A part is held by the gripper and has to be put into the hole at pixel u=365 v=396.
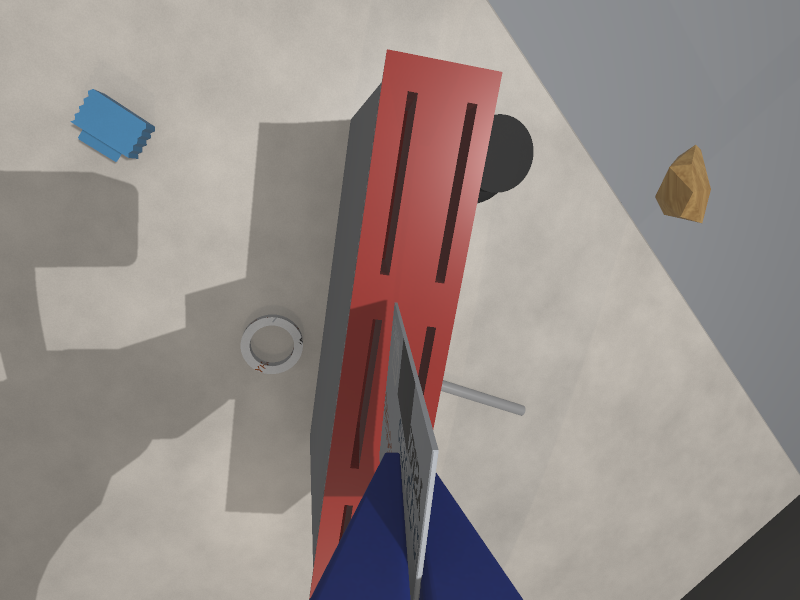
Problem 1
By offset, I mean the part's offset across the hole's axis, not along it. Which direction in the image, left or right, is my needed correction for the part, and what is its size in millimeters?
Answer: Left, 7.9 mm

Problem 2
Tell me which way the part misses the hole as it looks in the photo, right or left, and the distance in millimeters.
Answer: Right, 7.9 millimeters

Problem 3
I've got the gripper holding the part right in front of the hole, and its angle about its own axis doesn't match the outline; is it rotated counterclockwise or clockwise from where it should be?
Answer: It's rotated 3° counterclockwise from where it should be.

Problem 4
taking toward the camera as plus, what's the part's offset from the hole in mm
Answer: +8.0 mm

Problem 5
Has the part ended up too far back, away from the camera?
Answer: No

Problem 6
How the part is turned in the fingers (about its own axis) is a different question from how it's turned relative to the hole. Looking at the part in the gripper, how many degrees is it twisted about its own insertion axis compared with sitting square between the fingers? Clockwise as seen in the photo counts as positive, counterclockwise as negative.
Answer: 3°

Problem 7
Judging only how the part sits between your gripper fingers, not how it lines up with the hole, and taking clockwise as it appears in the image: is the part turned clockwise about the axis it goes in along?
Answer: Yes
